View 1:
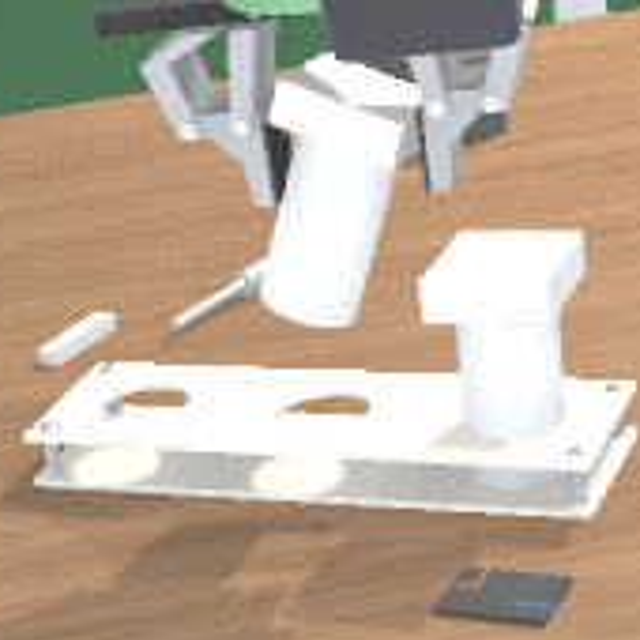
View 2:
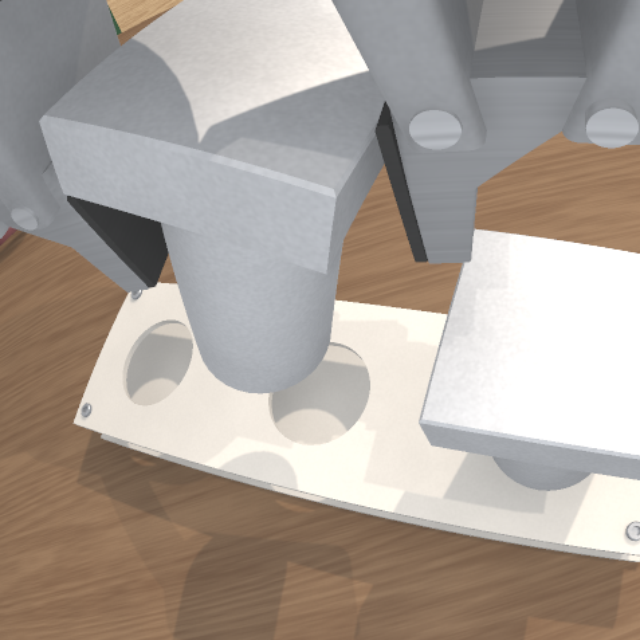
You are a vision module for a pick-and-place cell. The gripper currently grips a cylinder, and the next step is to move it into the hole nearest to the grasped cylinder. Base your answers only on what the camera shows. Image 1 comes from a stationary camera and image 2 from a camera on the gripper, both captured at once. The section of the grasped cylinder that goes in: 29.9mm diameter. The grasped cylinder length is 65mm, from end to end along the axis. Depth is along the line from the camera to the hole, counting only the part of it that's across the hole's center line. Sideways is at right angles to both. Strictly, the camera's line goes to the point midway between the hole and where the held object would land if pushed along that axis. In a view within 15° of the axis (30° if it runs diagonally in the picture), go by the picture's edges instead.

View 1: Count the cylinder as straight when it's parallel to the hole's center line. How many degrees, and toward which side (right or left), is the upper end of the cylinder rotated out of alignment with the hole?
22° to the right
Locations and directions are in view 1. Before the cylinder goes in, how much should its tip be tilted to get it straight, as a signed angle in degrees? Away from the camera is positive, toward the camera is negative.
-3°
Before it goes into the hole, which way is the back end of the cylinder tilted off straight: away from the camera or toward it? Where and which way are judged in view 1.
The back end is tilted 3° toward the camera.
